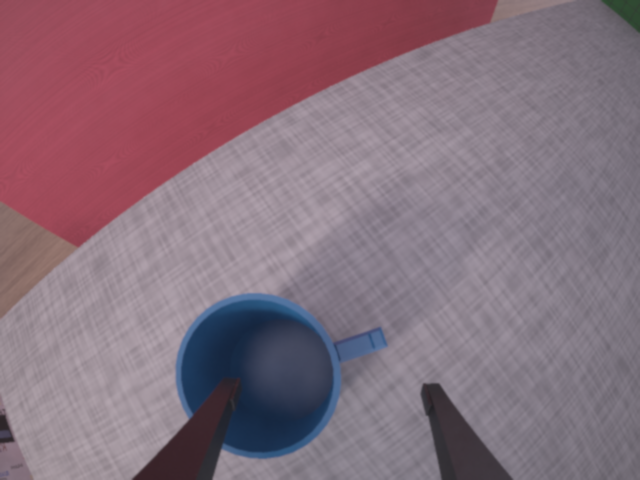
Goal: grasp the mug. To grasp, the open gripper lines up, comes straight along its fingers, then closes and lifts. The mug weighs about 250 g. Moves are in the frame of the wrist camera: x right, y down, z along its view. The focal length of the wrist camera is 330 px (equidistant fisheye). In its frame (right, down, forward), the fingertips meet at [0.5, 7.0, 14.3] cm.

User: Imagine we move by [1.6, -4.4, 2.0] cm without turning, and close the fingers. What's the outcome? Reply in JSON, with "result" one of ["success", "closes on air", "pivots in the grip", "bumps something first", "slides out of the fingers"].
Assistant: {"result": "closes on air"}

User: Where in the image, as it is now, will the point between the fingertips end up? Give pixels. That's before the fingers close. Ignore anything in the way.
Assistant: [362, 291]

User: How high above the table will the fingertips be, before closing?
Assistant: 9.7 cm

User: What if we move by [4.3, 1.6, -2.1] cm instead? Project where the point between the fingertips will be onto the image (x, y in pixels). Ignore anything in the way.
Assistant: [429, 434]

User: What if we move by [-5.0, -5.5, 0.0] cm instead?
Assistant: [219, 272]
